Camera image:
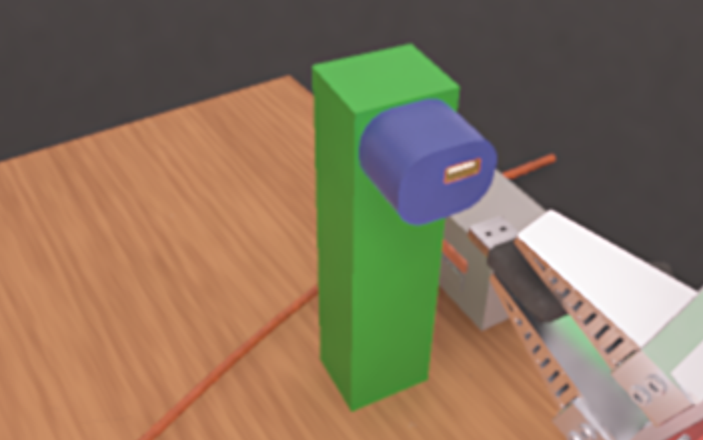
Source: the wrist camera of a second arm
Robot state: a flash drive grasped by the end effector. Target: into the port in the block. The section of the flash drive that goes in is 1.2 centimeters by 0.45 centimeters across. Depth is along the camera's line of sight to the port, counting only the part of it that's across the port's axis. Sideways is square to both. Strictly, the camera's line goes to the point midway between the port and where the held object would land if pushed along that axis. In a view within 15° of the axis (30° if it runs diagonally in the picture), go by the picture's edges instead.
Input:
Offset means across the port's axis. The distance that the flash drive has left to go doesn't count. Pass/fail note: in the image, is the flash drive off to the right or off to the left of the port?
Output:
Off to the left

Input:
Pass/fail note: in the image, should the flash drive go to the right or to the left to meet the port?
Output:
To the right

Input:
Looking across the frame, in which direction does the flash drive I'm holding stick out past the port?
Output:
To the left.

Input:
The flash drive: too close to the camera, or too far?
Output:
Too close

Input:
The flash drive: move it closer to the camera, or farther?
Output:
Farther
